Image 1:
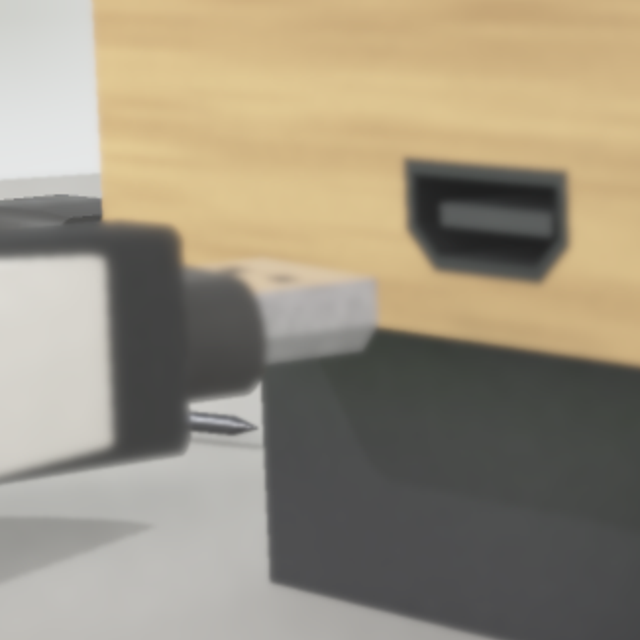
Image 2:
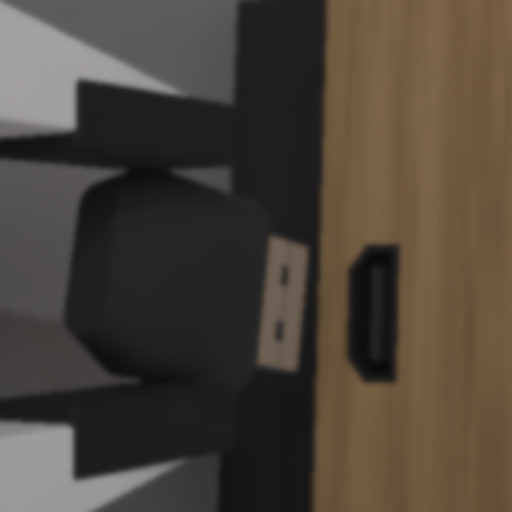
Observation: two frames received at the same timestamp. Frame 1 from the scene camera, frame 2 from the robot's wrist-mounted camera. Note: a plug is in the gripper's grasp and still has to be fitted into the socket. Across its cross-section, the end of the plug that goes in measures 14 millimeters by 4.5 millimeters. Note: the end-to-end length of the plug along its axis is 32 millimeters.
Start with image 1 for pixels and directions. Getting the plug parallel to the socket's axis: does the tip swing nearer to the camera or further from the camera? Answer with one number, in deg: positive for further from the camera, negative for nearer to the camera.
6

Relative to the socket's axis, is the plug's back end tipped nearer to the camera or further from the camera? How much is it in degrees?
further, 6 degrees

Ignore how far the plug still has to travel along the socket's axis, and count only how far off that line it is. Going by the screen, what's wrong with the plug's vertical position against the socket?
It's low

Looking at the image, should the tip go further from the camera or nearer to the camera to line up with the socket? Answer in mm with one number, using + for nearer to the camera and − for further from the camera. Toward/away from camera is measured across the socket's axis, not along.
1

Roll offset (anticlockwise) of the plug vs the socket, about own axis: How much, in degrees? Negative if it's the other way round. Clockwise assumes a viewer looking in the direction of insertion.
0

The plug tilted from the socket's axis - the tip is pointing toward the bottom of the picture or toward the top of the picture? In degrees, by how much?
0 degrees

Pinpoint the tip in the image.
(323, 304)

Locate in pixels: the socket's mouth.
(485, 220)

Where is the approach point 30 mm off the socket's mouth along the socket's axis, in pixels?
(68, 267)

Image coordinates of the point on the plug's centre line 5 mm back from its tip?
(249, 313)

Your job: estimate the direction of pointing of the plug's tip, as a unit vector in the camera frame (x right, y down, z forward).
[0.83, -0.13, 0.54]

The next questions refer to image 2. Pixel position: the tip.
(287, 309)

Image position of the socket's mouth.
(372, 312)

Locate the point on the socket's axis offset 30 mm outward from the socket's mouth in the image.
(222, 302)

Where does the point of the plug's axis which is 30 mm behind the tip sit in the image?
(107, 262)

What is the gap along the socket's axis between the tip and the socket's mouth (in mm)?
13 mm

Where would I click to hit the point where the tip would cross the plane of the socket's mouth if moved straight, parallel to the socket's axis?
(344, 312)

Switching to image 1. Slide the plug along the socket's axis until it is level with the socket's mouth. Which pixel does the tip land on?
(487, 283)

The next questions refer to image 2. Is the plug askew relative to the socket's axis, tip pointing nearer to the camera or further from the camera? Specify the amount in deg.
nearer, 1 degree

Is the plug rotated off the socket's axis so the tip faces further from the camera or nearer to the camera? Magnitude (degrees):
nearer, 1 degree
